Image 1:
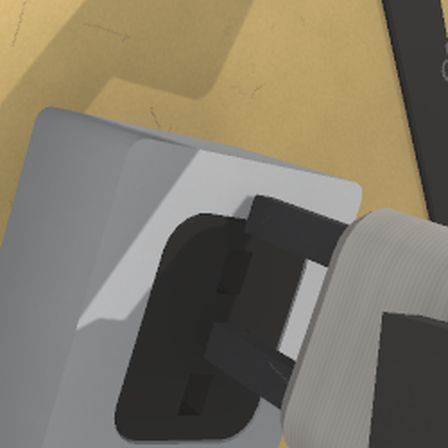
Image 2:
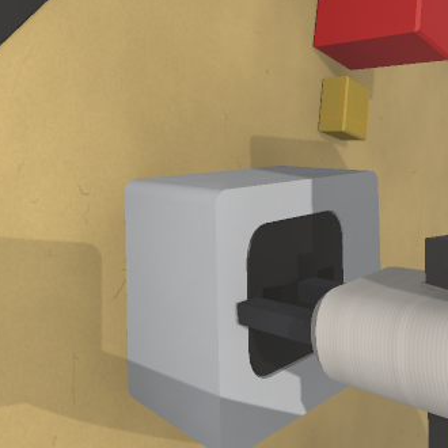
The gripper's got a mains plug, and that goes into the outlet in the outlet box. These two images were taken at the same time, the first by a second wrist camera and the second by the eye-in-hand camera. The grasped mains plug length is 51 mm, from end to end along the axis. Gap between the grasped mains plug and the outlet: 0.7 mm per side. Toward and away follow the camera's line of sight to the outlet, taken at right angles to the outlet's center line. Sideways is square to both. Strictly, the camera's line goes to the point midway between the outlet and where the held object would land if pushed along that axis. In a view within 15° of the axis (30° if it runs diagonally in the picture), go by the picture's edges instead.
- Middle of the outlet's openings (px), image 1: (214, 334)
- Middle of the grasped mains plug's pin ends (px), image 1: (234, 276)
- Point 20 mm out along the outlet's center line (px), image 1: (333, 413)
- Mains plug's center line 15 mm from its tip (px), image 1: (329, 325)
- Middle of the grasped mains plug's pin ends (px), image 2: (276, 298)
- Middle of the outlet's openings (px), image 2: (301, 288)
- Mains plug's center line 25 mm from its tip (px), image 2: (422, 330)
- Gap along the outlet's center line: 0.3 mm
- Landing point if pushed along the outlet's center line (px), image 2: (274, 297)
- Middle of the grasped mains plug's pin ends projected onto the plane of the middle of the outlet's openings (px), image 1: (233, 275)
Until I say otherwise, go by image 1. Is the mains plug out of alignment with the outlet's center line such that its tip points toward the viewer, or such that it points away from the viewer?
Toward
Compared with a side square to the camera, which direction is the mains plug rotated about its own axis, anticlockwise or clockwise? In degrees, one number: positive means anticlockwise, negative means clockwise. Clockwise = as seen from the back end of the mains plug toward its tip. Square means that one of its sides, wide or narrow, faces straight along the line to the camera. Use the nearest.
15
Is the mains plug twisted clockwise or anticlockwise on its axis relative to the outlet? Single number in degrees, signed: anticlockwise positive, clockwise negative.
0
